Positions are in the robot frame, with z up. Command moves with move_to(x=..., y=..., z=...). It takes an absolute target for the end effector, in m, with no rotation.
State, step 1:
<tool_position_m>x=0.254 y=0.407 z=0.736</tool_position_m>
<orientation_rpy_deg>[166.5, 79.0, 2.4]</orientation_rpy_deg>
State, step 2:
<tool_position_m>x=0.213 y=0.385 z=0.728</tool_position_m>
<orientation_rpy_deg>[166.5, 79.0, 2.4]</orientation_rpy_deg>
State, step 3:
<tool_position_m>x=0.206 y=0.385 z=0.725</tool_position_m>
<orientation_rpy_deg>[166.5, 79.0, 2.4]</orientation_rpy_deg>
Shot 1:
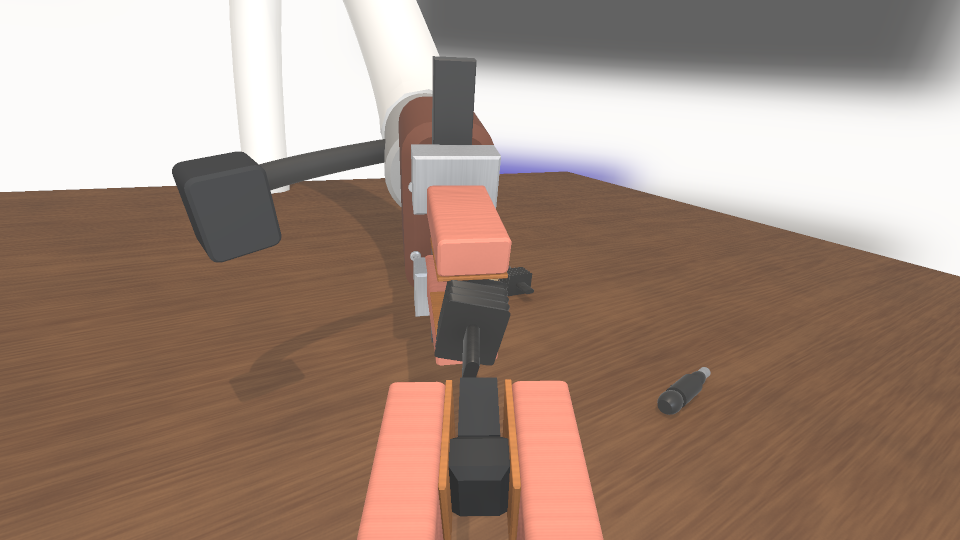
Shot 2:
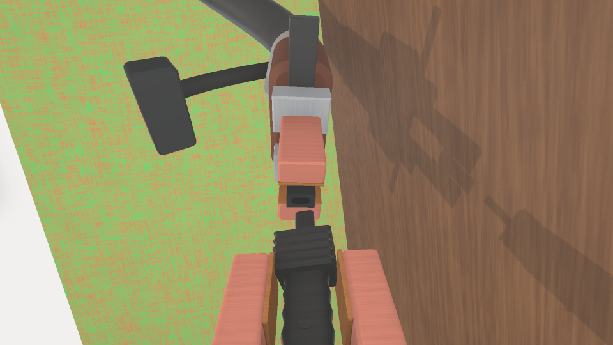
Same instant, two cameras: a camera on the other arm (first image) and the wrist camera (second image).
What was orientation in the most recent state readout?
[166.5, 79.0, 2.4]
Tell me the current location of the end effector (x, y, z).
x=0.206 y=0.385 z=0.725
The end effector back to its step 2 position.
move_to(x=0.213, y=0.385, z=0.728)
